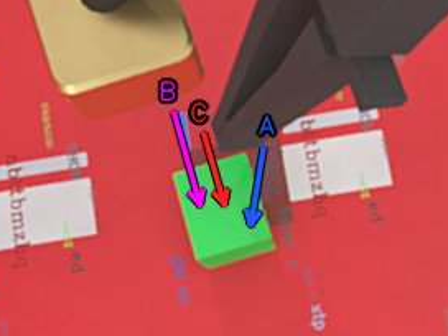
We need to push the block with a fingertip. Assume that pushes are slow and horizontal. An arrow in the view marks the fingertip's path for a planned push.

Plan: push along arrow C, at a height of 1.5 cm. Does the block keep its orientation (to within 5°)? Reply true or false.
true
